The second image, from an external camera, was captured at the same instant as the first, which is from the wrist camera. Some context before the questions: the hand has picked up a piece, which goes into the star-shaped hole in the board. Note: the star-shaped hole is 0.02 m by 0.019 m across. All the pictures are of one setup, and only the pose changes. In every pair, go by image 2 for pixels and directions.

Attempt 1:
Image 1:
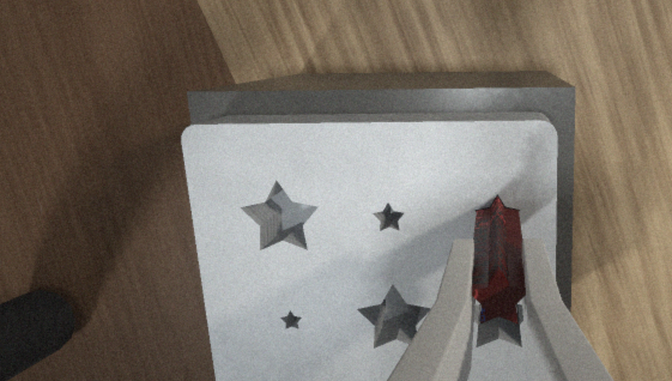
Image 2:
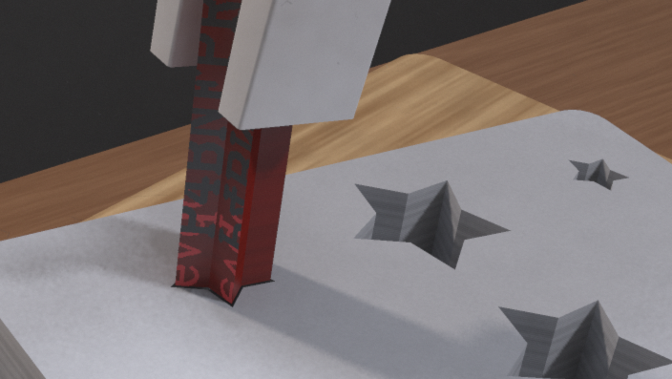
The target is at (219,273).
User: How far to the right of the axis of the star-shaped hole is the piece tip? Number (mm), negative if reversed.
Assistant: 0.0
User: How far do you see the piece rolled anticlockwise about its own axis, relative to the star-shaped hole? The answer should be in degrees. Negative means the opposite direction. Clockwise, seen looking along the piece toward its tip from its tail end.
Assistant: 0

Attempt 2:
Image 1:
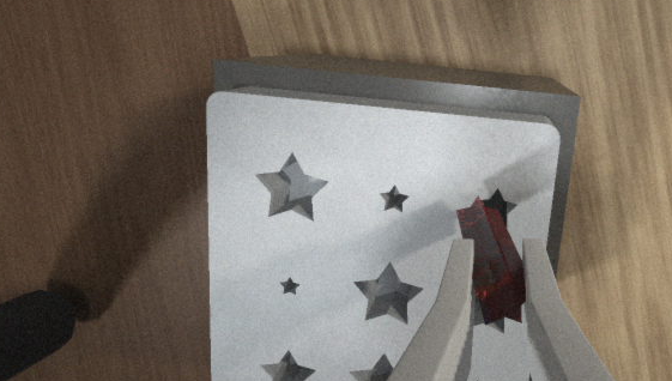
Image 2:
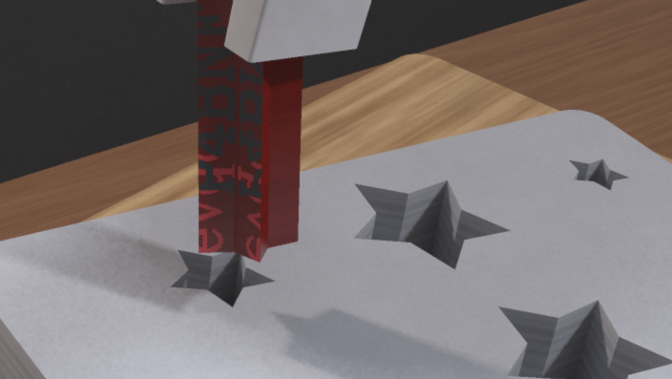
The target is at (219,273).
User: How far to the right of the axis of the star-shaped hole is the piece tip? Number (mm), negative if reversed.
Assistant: 3.6
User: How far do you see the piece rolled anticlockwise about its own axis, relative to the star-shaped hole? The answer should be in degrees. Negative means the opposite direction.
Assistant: 2

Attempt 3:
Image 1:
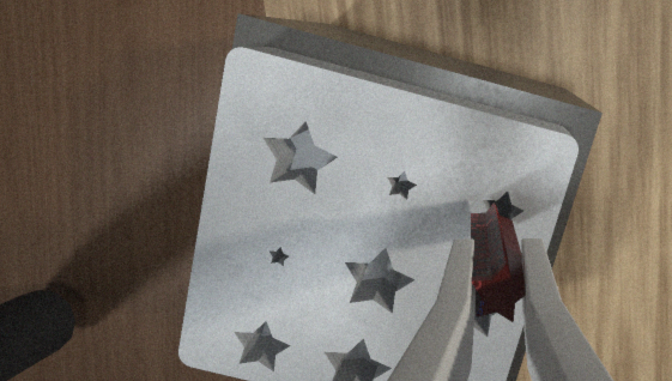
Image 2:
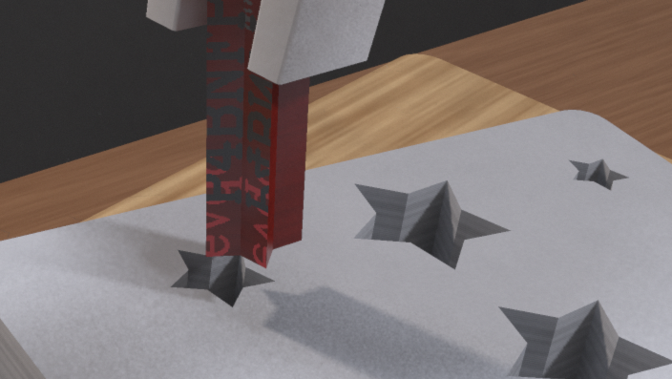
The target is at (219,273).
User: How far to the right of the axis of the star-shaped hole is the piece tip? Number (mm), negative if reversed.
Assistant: 4.6
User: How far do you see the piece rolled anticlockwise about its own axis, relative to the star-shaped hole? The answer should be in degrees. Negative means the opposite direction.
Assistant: 4

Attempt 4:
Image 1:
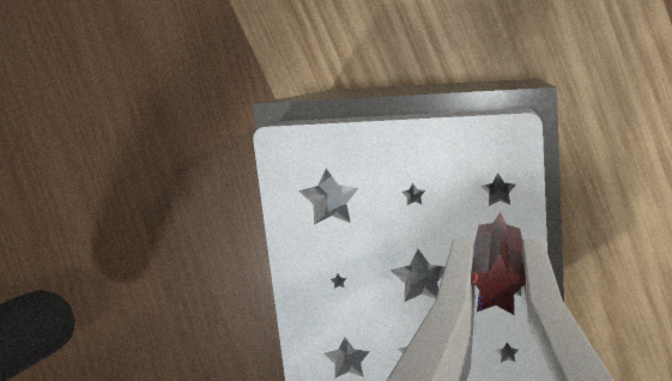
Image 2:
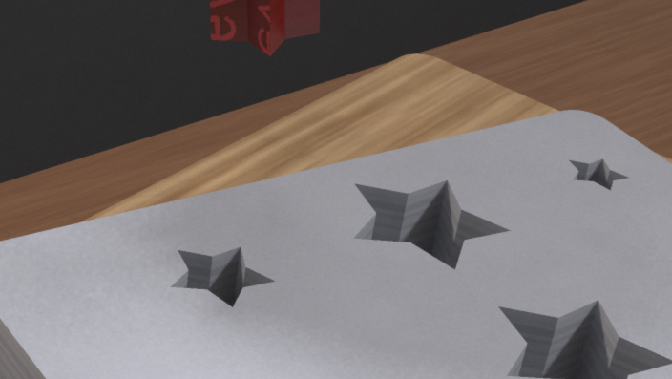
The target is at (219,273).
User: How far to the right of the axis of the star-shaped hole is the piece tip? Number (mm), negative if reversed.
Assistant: 2.4
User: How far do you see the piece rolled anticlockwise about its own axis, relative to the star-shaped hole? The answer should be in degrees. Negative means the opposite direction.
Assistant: -8

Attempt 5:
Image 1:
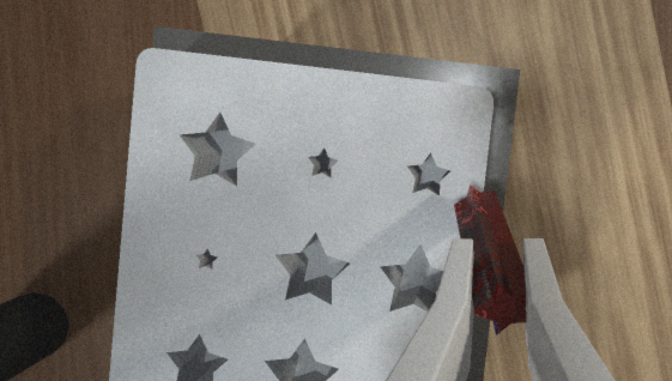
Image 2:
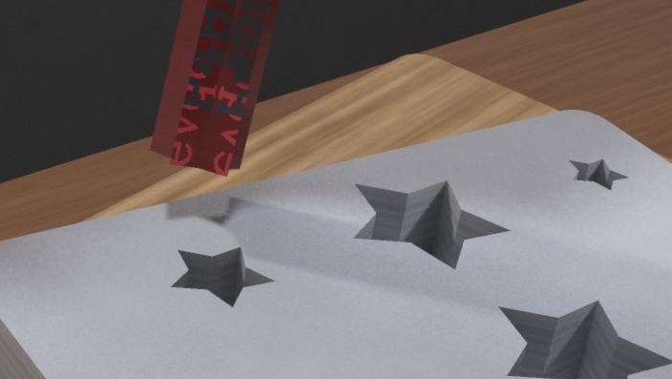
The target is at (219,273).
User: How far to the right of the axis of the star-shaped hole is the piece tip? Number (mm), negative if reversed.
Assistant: -6.8
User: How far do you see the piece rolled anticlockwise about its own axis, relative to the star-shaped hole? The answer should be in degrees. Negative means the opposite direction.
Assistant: 24

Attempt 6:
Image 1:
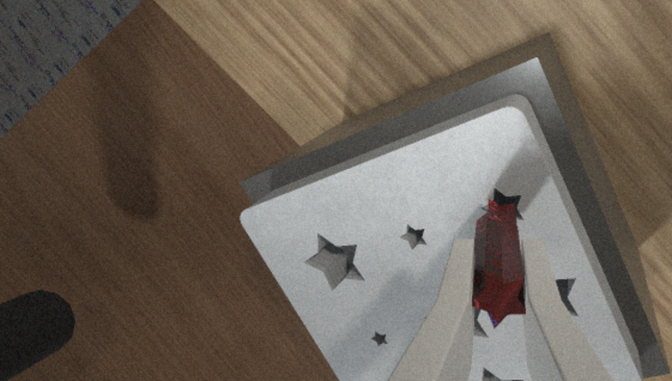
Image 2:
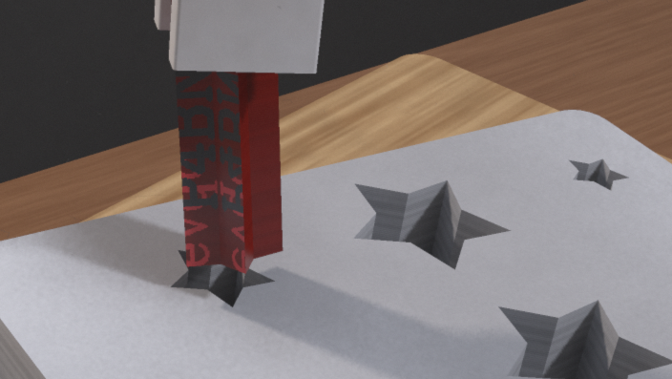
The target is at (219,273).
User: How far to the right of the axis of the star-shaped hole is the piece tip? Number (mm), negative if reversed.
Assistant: 1.6
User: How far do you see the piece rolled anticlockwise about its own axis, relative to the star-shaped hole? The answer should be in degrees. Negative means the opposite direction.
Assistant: 3
